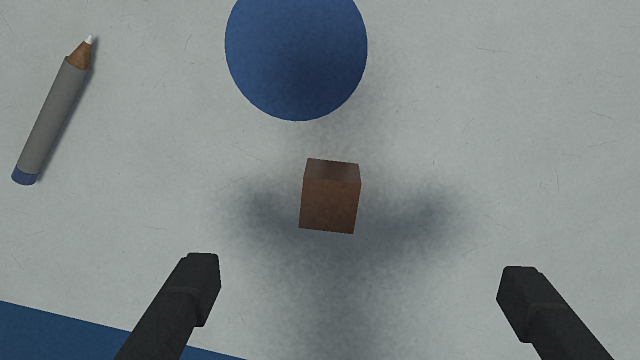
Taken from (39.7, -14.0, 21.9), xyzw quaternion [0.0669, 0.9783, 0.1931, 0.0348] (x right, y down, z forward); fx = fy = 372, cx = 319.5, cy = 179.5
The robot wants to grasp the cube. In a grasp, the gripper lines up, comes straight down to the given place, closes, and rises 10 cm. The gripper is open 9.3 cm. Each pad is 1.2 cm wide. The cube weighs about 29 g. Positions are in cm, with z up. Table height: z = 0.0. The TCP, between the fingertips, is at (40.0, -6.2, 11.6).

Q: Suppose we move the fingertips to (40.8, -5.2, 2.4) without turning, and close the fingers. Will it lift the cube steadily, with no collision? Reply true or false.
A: true

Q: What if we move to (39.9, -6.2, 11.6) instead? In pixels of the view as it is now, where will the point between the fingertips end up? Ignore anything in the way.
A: (361, 277)

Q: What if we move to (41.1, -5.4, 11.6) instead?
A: (327, 298)
